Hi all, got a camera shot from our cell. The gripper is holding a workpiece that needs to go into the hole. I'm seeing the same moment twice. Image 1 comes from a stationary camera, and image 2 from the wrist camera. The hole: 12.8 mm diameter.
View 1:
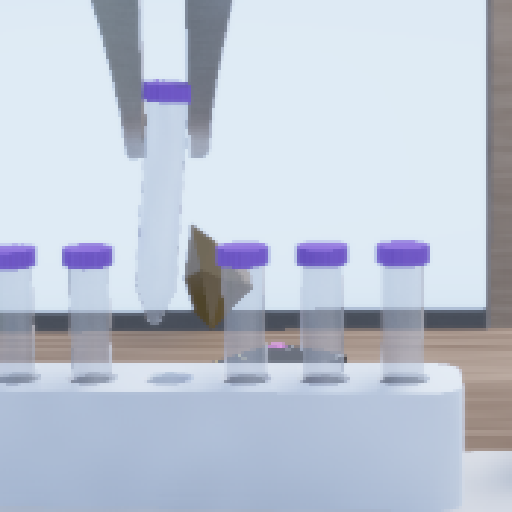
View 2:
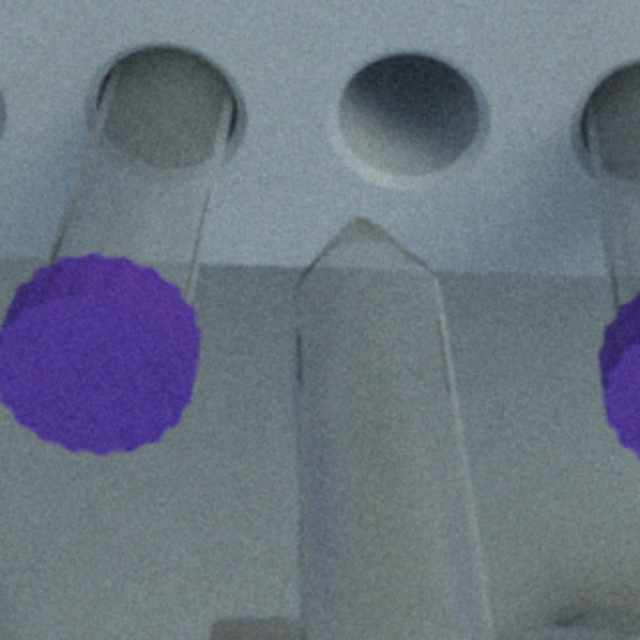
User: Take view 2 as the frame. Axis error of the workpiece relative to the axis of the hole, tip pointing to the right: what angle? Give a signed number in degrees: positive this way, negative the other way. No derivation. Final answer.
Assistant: -5
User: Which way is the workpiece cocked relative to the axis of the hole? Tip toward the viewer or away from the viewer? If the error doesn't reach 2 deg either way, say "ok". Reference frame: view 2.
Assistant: ok
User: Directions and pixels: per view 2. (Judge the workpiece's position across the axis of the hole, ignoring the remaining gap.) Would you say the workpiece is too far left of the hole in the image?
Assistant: Yes
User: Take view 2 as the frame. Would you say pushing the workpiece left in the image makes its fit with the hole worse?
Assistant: Yes
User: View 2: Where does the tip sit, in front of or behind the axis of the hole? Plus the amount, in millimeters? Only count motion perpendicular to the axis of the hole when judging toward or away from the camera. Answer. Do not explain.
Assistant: Behind, 1.3 mm
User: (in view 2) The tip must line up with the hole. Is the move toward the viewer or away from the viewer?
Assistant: Toward
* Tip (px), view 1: (153, 323)
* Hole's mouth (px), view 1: (168, 378)
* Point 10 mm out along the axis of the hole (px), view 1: (167, 343)
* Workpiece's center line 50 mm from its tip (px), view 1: (165, 147)
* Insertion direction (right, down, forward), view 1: [0.04, 0.98, 0.18]
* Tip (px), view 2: (360, 230)
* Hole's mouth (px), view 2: (408, 121)
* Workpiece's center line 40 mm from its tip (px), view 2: (391, 580)
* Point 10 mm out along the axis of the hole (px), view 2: (406, 180)
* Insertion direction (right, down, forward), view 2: [0.04, -0.49, 0.87]
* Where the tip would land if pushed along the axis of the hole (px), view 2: (367, 131)
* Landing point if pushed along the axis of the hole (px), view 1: (155, 379)
